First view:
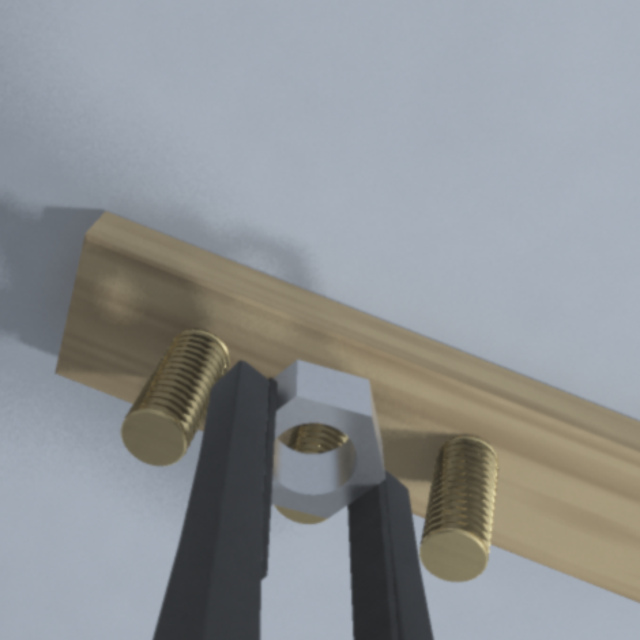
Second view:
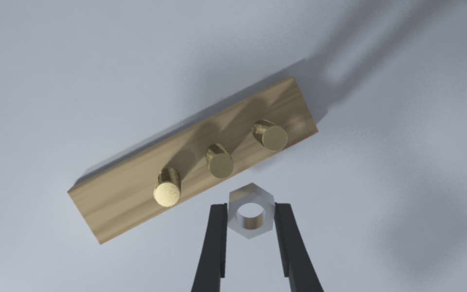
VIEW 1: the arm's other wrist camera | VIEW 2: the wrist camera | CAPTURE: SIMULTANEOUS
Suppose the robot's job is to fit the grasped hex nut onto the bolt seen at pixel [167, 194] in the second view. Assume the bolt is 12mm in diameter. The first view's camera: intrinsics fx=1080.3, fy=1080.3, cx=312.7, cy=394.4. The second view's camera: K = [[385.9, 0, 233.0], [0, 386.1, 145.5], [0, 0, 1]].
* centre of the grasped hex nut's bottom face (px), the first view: (313, 420)
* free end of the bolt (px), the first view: (453, 557)
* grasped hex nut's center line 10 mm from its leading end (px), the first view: (313, 458)
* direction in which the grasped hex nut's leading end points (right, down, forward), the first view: [0.00, -0.53, 0.85]
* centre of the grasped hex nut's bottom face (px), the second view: (250, 204)
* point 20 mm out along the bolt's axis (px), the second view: (165, 209)
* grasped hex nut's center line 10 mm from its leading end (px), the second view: (250, 216)
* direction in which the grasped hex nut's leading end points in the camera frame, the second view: [0.01, -0.33, 0.94]
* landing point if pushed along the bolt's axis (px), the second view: (248, 200)
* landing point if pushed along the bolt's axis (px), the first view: (320, 400)
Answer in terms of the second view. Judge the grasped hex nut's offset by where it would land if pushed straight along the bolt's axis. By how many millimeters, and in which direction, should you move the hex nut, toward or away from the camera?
10.9 mm toward the camera
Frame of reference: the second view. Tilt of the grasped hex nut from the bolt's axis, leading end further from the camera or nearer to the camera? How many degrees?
nearer, 7°
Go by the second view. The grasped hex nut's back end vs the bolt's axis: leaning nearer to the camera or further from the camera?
further
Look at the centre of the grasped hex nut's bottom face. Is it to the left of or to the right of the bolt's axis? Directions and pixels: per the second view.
right
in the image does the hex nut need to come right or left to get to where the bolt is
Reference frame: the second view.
left
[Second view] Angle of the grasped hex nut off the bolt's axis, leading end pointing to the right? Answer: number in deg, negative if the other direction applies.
+9
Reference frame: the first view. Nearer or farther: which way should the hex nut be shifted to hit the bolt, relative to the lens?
Farther
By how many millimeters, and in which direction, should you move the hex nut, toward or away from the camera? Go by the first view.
24.9 mm away from the camera
